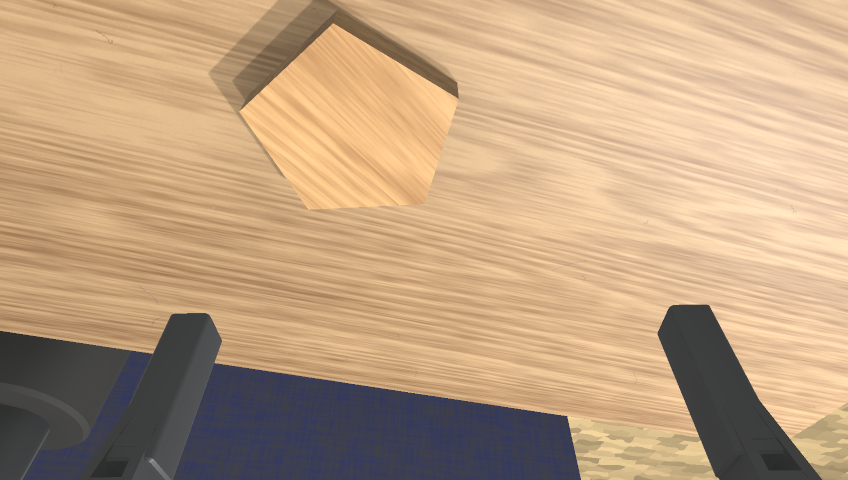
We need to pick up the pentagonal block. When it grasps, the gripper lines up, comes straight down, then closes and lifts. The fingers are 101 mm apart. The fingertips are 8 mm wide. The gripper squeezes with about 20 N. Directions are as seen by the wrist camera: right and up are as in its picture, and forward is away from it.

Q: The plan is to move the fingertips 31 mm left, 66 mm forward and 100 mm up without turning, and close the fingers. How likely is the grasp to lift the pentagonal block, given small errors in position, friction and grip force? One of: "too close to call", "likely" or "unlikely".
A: unlikely

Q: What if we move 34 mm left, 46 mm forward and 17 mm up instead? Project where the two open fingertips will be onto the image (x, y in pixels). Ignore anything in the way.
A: (169, 248) and (486, 242)
